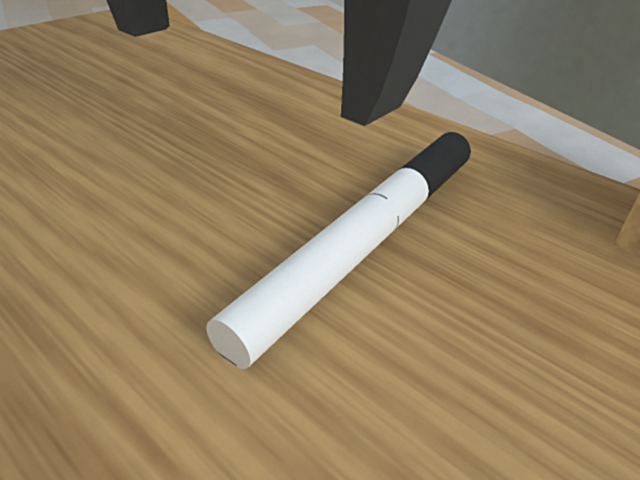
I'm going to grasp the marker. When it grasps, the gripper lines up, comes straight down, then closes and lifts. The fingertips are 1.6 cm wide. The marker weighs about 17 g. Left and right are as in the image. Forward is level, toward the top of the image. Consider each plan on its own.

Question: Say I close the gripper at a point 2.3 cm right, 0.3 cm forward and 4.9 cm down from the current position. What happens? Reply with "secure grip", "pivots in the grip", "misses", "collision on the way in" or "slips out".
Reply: secure grip

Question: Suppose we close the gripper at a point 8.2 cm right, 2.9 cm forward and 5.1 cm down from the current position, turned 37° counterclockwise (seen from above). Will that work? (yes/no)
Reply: yes

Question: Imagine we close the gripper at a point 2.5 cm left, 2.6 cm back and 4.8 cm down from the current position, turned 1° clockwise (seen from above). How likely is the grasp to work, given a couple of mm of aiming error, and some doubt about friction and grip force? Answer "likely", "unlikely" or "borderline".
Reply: unlikely

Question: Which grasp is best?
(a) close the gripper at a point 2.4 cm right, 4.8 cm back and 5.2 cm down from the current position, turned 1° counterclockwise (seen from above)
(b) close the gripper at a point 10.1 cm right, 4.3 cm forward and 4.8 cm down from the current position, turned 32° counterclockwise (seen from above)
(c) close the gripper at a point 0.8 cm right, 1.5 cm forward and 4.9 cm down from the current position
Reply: (a)

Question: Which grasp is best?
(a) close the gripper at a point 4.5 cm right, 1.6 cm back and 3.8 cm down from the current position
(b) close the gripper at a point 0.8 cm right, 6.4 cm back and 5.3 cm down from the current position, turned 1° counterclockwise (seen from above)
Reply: (b)

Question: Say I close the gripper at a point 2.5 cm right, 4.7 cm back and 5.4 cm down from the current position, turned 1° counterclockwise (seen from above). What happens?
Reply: It's held firmly, and lifts cleanly.

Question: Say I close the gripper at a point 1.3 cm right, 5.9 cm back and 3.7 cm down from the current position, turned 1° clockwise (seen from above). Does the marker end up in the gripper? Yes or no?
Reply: No
